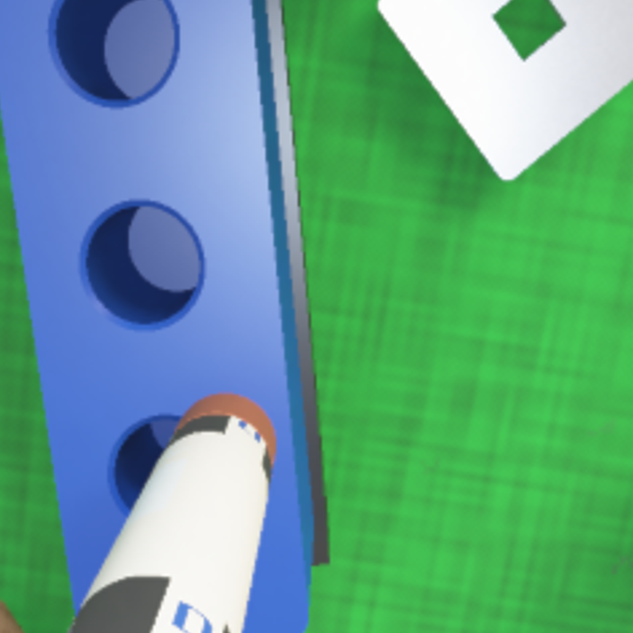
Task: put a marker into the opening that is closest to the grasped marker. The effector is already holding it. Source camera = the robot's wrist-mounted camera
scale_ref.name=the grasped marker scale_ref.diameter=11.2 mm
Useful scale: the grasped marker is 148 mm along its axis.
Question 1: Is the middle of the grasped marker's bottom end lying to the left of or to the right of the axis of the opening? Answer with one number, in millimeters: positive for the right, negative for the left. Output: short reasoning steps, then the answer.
Leading end at [226, 442], opening at [167, 475]
Gap along the axis ≈ 0.1 mm
Pushed straight in, it lands at [226, 442]
Its miss has a component of 59.5 px to the right
Scale that way ≈ 8.98 px/mm
Offset = 59.5 / 8.98 = 6.6 mm
So: +6.6
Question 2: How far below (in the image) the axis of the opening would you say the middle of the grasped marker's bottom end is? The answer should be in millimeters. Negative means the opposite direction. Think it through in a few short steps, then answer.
Leading end at [226, 442], opening at [167, 475]
Gap along the axis ≈ 0.1 mm
Pushed straight in, it lands at [226, 442]
Its miss has a component of 33.5 px toward the top of the picture
Scale that way ≈ 8.99 px/mm
Offset = 33.5 / 8.99 = 3.7 mm
So: -3.7
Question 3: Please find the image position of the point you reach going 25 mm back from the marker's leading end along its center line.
[209, 489]
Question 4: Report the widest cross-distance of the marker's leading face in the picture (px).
84
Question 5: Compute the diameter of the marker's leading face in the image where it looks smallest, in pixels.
82
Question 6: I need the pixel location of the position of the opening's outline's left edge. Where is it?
[113, 475]
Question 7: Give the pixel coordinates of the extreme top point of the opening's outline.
[166, 421]
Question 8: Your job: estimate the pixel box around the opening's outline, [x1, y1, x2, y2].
[113, 421, 222, 529]
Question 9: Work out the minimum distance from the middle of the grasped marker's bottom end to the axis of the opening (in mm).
7.6
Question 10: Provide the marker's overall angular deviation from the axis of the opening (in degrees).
0
